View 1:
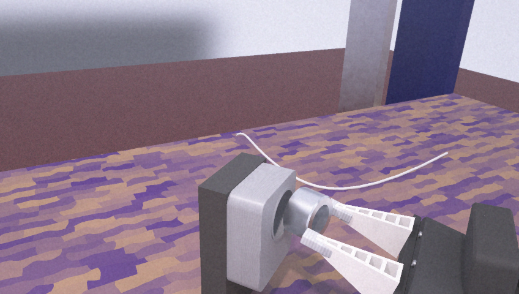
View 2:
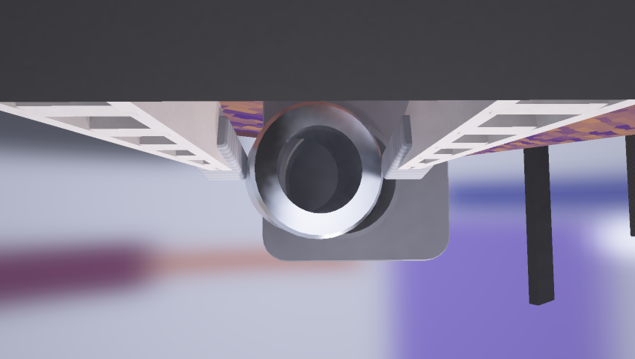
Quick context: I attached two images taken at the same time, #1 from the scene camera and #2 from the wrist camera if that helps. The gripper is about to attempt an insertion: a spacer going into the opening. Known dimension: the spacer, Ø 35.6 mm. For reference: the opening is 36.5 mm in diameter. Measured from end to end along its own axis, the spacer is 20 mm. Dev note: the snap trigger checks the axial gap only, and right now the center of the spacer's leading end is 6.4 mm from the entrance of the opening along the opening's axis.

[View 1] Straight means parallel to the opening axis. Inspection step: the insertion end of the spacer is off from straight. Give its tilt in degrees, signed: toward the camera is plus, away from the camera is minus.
-12°

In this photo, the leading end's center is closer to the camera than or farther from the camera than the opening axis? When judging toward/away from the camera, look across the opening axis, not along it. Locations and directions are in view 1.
Farther

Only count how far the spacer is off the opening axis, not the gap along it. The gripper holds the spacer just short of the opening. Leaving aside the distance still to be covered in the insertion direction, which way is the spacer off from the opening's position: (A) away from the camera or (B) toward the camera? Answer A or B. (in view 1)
A

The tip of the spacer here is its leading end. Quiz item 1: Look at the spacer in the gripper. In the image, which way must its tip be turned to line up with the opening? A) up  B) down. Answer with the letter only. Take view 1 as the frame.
B

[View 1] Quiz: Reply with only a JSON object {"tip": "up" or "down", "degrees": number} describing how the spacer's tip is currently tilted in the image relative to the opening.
{"tip": "up", "degrees": 8}

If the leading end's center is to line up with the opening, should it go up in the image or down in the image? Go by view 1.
Down

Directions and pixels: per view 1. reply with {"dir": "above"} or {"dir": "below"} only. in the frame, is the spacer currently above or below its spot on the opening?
{"dir": "above"}

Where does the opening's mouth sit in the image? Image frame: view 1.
(283, 214)

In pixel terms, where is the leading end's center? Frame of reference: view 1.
(297, 209)

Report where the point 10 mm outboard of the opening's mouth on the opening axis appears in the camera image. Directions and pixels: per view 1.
(296, 217)

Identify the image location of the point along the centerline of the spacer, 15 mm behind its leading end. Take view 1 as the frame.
(314, 216)

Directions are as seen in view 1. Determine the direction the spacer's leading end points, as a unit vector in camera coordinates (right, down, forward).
[-0.76, -0.28, 0.58]

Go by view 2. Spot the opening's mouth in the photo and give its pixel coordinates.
(340, 177)

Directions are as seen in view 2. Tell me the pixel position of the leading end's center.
(303, 175)

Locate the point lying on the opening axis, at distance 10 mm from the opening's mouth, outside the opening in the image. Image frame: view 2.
(342, 175)

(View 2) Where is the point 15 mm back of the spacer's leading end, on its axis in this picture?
(315, 170)

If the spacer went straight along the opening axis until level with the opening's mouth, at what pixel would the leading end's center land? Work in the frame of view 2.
(304, 176)

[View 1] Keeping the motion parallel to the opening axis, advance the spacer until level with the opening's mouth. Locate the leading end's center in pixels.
(289, 206)

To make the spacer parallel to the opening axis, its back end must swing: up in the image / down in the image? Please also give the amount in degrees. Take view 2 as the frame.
0°

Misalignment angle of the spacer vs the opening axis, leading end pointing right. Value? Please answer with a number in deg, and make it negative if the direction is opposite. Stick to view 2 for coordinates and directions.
-14

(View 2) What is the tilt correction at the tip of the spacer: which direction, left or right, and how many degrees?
Right, 14°

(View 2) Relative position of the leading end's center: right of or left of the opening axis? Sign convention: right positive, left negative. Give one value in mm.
-11.8

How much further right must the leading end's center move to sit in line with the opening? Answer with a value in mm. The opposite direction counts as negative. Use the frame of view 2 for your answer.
+11.8
